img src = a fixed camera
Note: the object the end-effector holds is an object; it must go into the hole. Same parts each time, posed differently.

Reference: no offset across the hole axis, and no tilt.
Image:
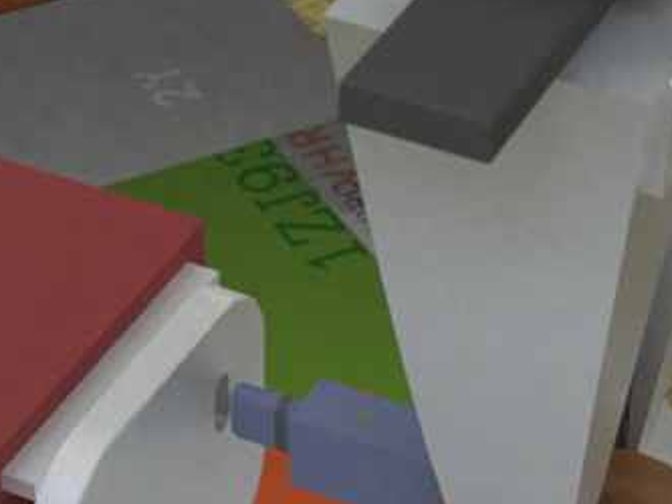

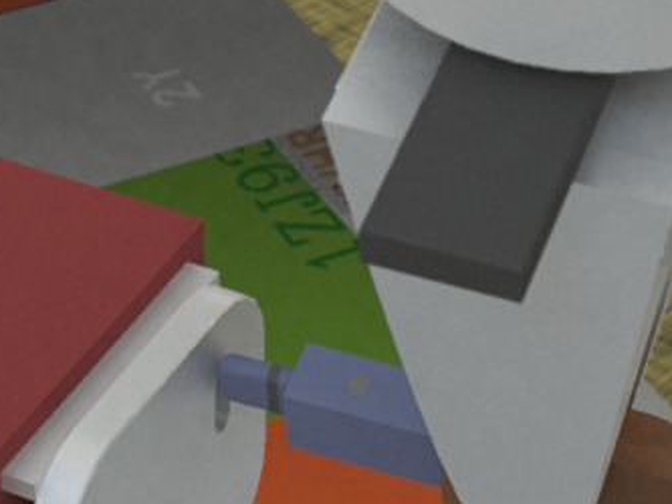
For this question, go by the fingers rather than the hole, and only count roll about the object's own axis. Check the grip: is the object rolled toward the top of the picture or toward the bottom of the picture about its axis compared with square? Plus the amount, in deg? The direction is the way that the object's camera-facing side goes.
Down, 4°
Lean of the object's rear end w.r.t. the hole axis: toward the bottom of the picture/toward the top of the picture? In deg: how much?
Up, 3°
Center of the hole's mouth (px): x=222, y=403
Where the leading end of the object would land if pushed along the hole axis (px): x=221, y=374
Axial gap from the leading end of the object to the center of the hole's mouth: 0 mm

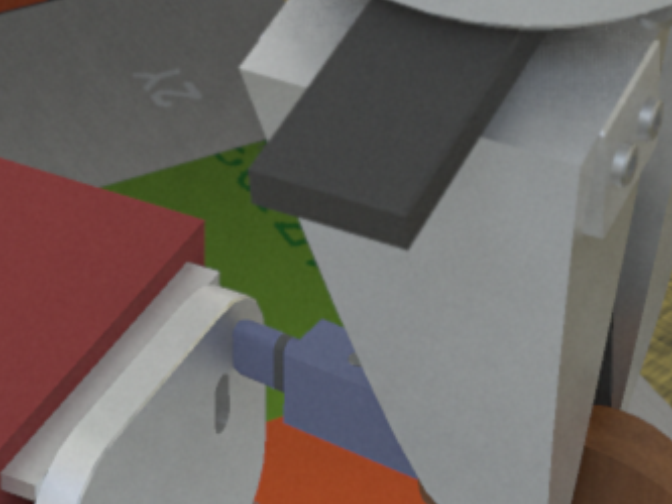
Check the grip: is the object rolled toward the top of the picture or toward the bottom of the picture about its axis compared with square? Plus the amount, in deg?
Up, 11°
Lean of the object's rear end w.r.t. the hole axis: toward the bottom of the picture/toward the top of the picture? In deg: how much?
Down, 4°
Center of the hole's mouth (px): x=222, y=403
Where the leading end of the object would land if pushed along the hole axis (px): x=236, y=343
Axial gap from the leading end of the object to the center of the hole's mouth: 0 mm

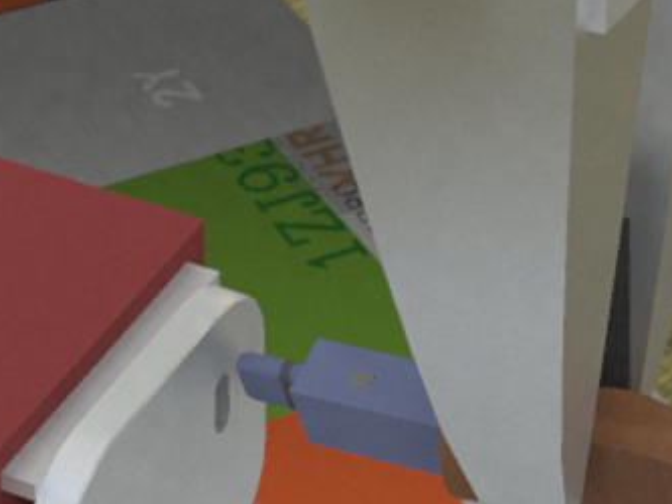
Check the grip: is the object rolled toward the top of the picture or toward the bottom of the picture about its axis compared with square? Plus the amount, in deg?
Down, 22°
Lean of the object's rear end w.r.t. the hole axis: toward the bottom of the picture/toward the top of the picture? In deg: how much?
Up, 4°
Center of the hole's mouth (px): x=222, y=403
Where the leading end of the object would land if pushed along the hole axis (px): x=235, y=371
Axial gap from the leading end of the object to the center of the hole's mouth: 2 mm

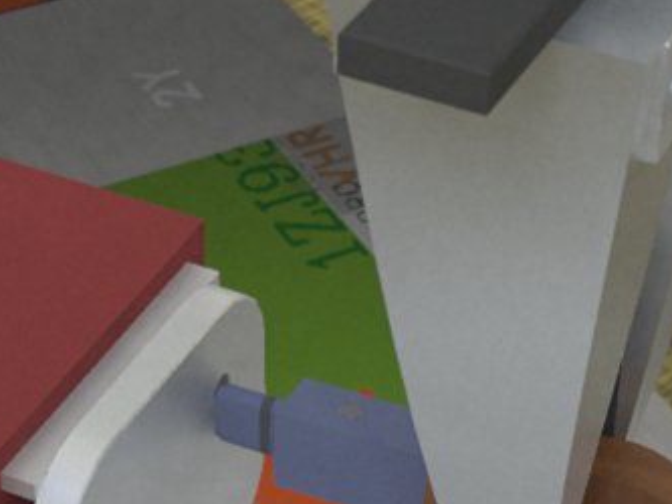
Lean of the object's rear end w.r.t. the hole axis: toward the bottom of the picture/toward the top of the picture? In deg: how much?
Up, 2°
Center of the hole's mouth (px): x=222, y=403
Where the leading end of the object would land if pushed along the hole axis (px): x=218, y=409
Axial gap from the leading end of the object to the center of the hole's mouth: 0 mm

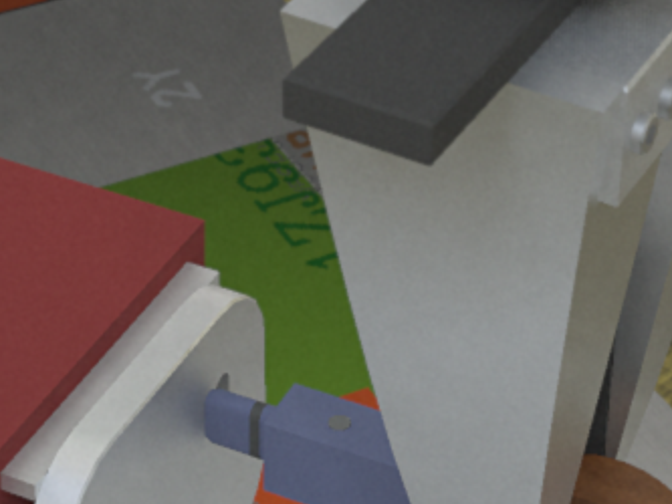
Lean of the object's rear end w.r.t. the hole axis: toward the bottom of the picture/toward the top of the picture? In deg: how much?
0°
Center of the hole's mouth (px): x=222, y=403
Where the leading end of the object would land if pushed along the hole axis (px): x=208, y=413
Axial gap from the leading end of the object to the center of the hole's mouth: 0 mm

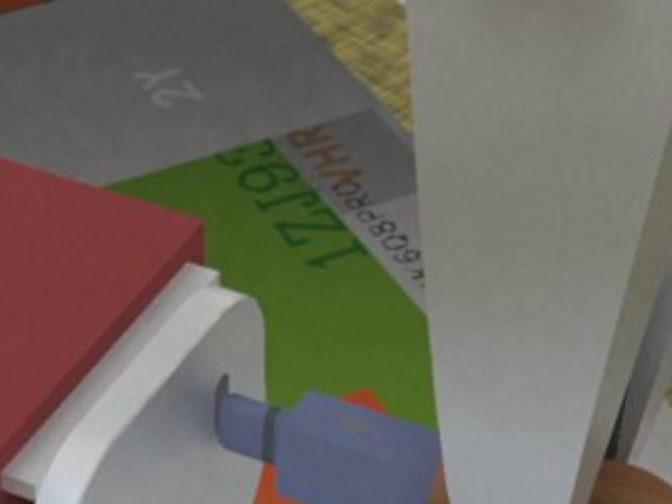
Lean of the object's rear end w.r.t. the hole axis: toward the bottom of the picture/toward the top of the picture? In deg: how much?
0°
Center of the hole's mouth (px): x=222, y=403
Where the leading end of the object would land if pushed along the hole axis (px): x=222, y=418
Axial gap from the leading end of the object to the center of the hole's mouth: 0 mm

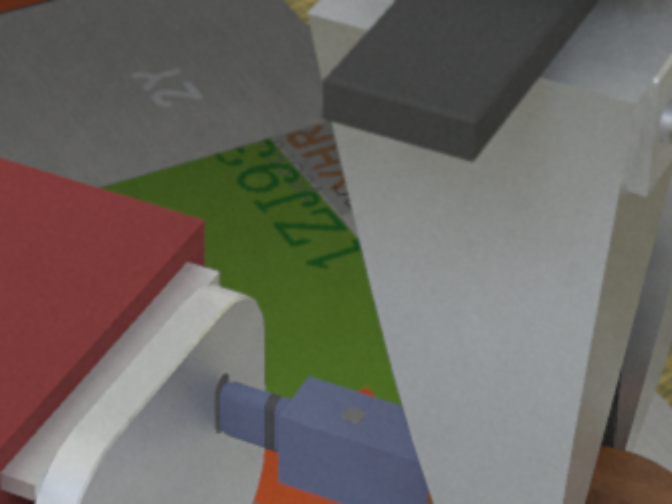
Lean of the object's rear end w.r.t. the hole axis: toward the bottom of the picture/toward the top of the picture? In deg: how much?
0°
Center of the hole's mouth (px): x=222, y=403
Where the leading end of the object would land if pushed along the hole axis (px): x=221, y=405
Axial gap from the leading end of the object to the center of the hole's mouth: 1 mm
